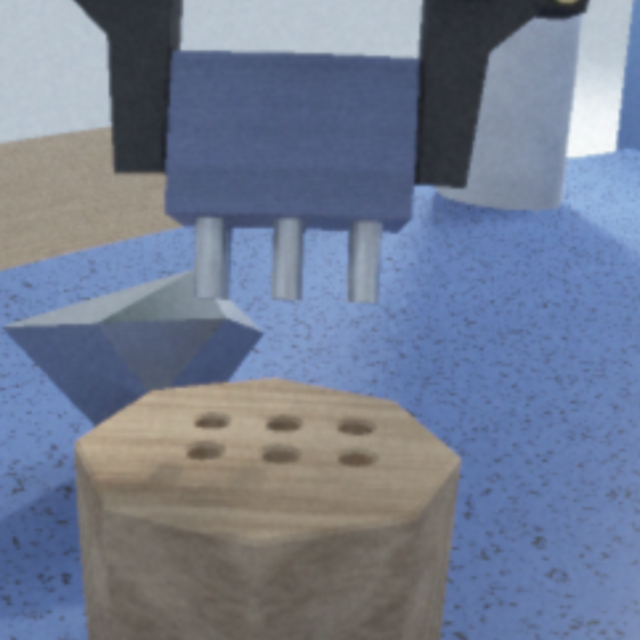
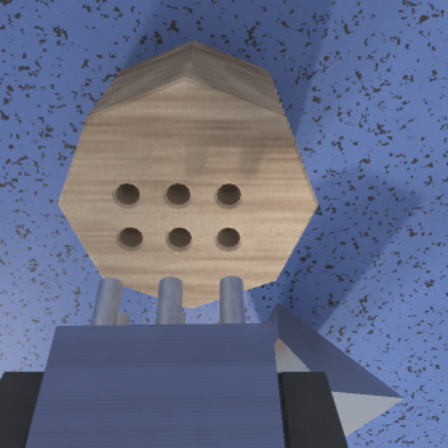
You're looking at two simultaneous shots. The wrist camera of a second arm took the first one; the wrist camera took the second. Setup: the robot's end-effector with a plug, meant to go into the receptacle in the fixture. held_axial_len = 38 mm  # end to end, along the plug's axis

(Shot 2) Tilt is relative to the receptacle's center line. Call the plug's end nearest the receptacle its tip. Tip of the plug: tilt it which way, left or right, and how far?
3° to the right
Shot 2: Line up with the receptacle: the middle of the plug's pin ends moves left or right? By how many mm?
Left, 1.2 mm
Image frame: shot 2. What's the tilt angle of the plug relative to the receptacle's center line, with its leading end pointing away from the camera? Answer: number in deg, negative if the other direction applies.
-17
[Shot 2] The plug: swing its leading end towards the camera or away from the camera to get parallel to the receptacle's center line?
Away
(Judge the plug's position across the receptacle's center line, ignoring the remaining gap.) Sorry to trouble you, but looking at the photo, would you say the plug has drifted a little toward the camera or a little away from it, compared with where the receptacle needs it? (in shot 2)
away
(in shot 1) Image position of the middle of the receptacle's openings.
(281,437)
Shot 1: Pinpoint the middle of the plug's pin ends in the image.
(286,300)
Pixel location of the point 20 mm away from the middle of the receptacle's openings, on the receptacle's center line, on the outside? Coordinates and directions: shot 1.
(286,320)
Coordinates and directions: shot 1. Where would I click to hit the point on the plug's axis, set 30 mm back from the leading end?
(294,116)
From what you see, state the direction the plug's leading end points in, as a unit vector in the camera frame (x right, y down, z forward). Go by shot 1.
[-0.04, 0.98, 0.20]
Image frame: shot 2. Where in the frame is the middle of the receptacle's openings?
(178,217)
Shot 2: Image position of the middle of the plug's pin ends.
(172,300)
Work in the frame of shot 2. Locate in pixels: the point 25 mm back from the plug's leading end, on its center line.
(164,432)
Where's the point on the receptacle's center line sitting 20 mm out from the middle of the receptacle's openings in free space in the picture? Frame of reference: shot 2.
(171,269)
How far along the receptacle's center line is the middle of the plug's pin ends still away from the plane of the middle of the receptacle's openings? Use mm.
21.1 mm
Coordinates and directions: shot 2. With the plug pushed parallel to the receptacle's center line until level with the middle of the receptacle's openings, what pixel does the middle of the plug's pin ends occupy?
(180,242)
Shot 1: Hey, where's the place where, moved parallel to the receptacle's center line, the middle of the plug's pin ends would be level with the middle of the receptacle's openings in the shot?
(282,420)
